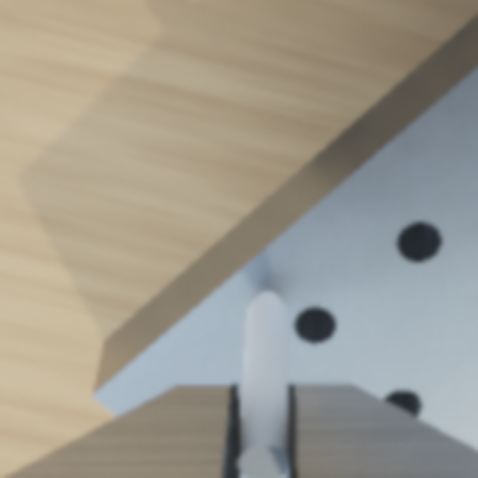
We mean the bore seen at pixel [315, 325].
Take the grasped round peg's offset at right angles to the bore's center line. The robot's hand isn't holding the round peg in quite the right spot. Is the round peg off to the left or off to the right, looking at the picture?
It's off to the left.

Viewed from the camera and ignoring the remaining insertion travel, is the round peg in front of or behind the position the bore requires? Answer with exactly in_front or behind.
in_front

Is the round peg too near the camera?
Yes

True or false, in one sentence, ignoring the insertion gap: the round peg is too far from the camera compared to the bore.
False, it is not too far from the camera.
